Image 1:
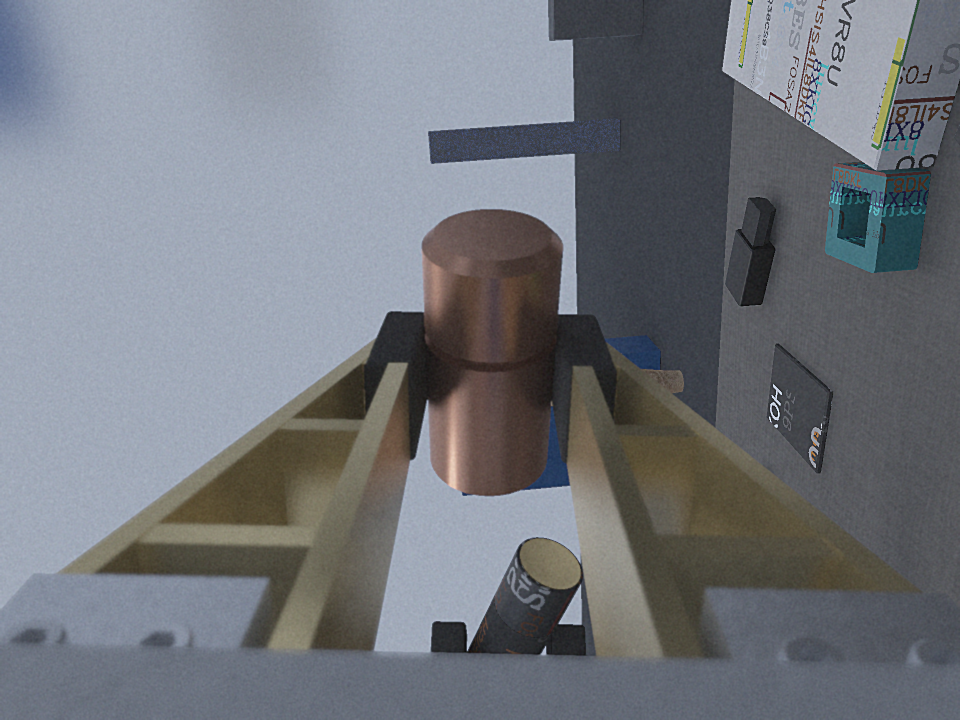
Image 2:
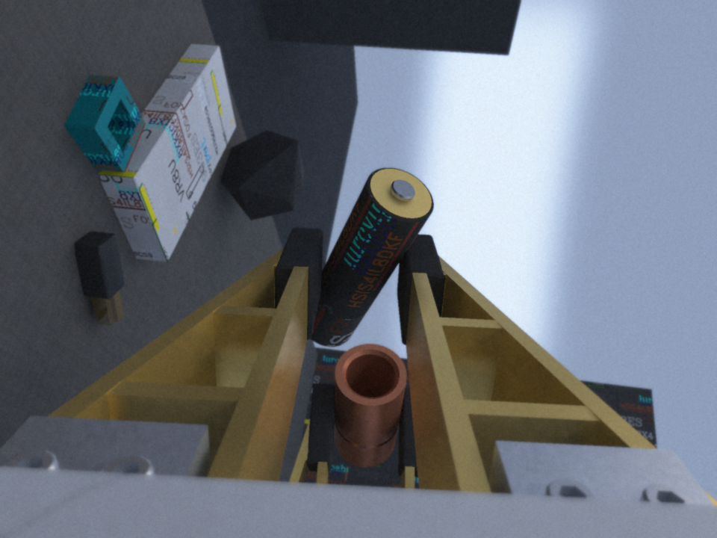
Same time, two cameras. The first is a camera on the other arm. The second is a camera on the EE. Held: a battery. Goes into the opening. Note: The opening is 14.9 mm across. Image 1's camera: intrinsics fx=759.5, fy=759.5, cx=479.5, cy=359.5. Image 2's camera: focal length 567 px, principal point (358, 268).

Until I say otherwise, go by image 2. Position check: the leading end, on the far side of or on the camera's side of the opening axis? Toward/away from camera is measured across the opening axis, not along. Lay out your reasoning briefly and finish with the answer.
Image 2: leading end at (326, 323), opening at (370, 373)
Image 1: leading end at (550, 562), opening at (488, 454)
Let g be the gap along the axis, d the offset away from image 2's camera, and s the offset to the right in image 2
s ≈ -12.8 mm
In image 2 it looks 11.6 mm out along the axis: 0.53 g + 0.85 d + 0.06 s = 11.6
In image 1 it looks 21.2 mm out along the axis: 0.74 g - 0.67 d - 0.01 s = 21.2
Solving: g = 26.6 mm, d = -2.0 mm
Answer: Camera's side

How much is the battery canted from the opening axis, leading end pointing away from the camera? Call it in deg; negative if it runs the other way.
4

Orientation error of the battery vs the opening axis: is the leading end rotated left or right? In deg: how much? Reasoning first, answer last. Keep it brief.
Leading end at (326, 323)
50 mm back along its center line: (401, 192)
If it were straight, that would be at (324, 168)
The difference has a component of 77.5 px right
At about 5.13 px/mm, that's 77.5 / 5.13 = 15.1 mm
Its rear end leans asin(15.1 / 50) = 18° that way, so its leading end points left
Answer: Left, 18°
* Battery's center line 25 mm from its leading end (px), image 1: (509, 641)
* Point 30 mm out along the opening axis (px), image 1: (486, 564)
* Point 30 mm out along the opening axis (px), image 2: (376, 310)
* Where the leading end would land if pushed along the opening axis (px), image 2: (327, 377)
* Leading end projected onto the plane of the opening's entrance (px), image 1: (559, 464)
